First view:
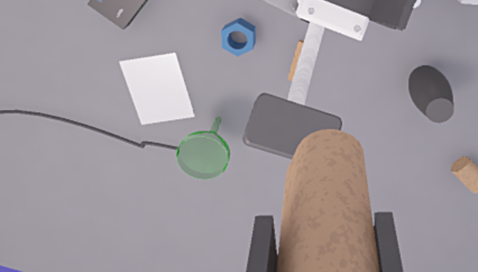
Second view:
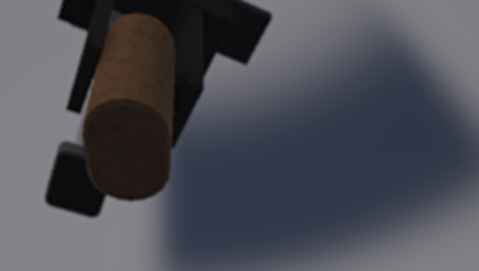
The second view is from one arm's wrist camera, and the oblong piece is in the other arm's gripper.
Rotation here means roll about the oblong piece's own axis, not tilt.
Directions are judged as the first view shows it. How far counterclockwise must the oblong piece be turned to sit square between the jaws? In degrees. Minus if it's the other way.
23
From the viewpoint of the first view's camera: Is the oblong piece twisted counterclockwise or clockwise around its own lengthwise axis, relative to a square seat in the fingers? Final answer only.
clockwise
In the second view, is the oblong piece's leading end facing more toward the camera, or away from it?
toward
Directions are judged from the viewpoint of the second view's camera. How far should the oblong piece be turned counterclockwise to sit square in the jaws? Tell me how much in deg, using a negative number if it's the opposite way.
-23
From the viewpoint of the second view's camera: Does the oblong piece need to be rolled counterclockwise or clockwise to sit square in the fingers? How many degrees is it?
23° clockwise
